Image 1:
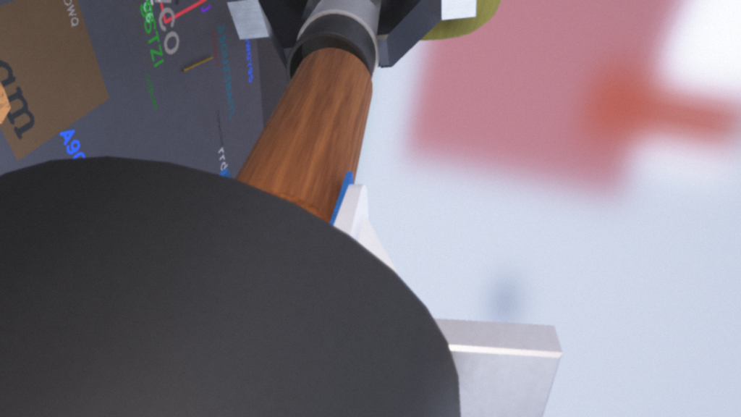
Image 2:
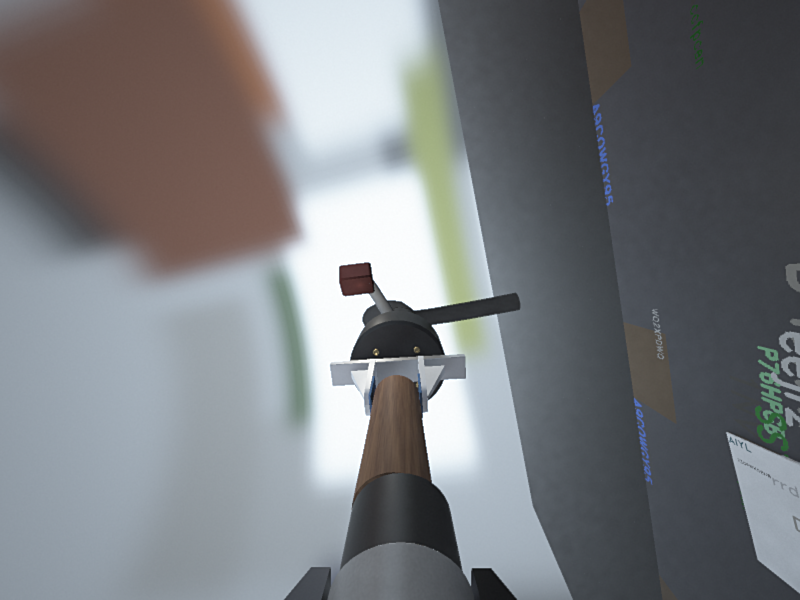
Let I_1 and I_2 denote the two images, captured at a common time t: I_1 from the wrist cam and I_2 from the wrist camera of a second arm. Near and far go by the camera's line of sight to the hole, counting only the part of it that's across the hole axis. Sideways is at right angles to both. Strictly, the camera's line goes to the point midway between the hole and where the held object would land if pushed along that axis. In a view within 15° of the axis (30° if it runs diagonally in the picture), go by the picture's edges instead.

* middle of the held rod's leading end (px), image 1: [333, 87]
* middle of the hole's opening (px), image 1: [328, 76]
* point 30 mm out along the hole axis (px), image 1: [313, 109]
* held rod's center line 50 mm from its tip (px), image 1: [309, 153]
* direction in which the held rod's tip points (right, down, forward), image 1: [0.09, -0.63, 0.77]
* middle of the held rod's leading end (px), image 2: [393, 510]
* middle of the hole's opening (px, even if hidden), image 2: [401, 517]
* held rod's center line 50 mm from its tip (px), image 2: [395, 430]
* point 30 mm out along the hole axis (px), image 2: [401, 457]
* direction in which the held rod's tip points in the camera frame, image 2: [0.00, 0.12, -0.99]
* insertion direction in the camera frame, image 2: [0.00, 0.12, -0.99]
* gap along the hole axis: 5.3 mm
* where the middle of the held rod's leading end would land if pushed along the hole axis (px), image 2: [393, 524]
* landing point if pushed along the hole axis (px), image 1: [335, 81]
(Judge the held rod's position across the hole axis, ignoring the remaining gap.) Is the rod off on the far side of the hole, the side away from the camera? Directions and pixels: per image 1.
Yes
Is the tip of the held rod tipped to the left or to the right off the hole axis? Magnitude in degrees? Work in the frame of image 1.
0°
